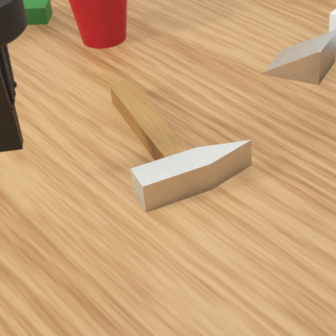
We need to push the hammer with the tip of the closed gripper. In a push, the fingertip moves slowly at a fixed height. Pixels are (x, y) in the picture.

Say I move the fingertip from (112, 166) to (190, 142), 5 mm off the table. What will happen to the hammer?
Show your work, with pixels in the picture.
In the picture, it goes mostly right.
The center of mass is at (181, 170). Projected to the push's height, it's at (182, 178).
The push's line passes above the center of mass.
Pushing right, above the center of mass, turns it clockwise.
Answer: It slides, and turns clockwise by about 40° (seen from above).
